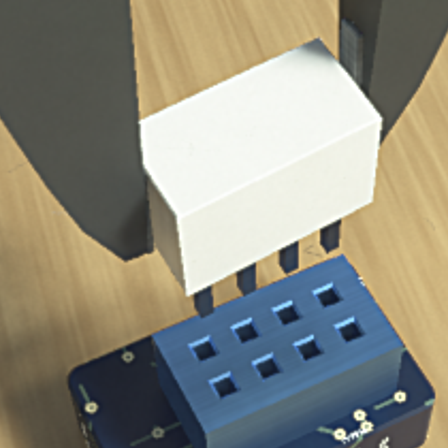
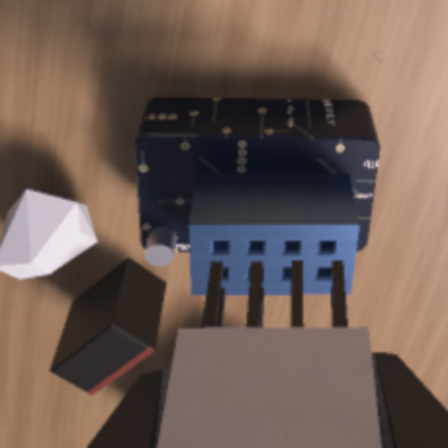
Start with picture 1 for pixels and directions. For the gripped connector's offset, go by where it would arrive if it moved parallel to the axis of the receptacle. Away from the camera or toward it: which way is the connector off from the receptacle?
away
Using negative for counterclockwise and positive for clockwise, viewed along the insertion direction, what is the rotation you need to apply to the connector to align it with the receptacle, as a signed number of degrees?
+4°
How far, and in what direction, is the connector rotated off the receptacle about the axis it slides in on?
4 degrees counterclockwise
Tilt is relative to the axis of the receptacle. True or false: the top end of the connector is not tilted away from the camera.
True
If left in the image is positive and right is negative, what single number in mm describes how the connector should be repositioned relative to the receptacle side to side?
-3.6 mm
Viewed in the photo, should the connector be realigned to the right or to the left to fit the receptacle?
Right
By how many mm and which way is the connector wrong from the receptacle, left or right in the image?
3.6 mm left
